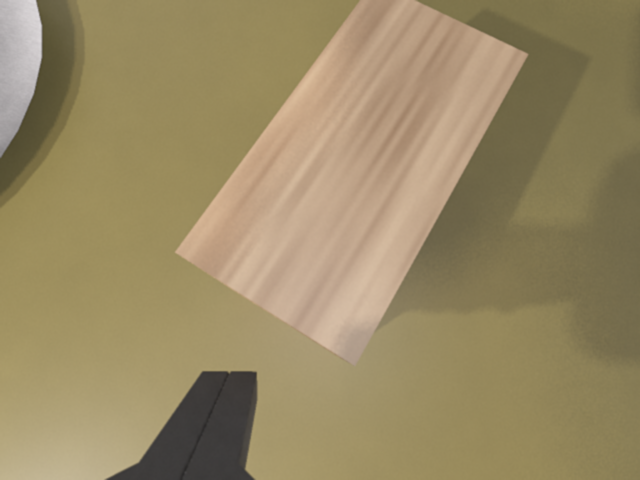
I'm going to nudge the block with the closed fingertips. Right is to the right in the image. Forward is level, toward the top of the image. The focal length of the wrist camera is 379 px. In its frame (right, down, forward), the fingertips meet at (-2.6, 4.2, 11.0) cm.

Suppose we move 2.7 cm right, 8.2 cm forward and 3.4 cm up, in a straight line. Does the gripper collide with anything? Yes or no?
Yes
